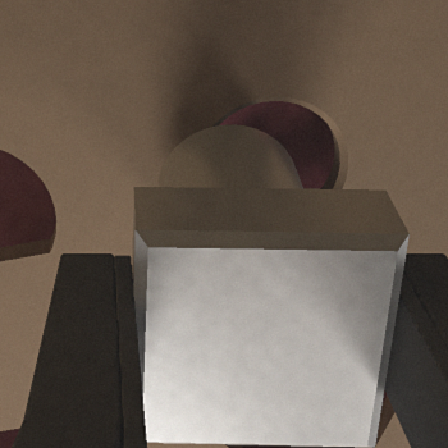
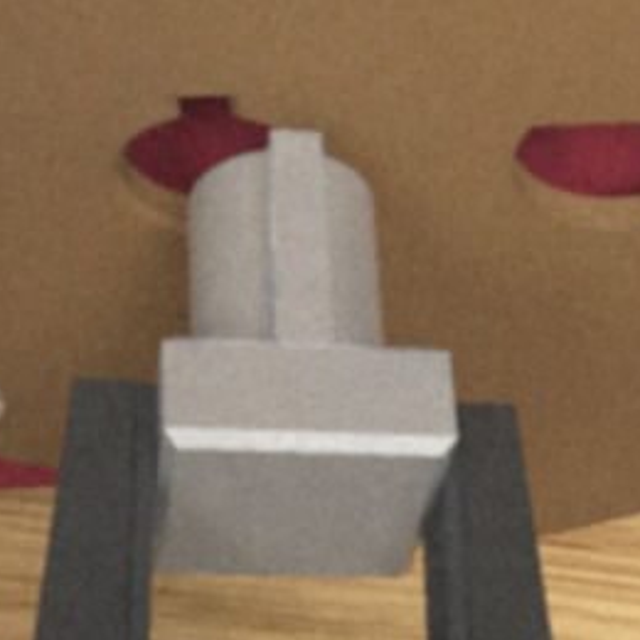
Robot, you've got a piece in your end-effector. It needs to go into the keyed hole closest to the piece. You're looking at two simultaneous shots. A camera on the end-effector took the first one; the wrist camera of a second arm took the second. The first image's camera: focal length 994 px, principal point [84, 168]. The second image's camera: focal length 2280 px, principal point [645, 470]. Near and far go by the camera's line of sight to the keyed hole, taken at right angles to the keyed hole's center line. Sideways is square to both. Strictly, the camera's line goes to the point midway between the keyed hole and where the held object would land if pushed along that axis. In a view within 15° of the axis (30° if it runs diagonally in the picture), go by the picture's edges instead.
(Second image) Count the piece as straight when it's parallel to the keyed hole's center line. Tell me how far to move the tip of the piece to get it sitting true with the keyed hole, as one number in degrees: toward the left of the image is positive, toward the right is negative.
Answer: -2°

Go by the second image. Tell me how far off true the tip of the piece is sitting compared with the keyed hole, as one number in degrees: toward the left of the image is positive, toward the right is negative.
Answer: 2°

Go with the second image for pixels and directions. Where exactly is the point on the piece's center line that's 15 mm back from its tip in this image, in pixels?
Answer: [288, 359]

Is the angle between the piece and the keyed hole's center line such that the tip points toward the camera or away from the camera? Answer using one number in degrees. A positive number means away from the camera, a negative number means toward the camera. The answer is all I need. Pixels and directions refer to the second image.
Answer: 1

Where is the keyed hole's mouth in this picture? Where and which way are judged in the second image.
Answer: [215, 178]

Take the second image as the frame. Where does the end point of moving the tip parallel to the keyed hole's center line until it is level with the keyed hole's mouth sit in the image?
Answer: [280, 176]

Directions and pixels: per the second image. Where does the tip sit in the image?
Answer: [281, 208]

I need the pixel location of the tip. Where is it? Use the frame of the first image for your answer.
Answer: [227, 189]

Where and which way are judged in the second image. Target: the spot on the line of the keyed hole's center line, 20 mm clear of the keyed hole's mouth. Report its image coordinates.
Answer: [214, 383]

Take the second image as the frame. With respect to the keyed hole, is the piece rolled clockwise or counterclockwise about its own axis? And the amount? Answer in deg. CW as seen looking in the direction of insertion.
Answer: 11° clockwise

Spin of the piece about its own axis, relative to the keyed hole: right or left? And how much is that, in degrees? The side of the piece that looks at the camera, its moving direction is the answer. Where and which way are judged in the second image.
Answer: 11° right

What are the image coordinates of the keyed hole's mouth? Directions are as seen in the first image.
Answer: [271, 168]

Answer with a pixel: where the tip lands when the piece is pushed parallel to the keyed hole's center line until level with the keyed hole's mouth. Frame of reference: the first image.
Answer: [223, 176]

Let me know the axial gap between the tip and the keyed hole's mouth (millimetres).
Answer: 3

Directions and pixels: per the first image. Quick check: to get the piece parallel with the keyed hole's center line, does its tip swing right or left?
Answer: left

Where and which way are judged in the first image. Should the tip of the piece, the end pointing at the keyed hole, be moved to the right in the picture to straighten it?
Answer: No

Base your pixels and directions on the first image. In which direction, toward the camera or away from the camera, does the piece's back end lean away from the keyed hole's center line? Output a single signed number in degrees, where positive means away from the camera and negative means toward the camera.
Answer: 1
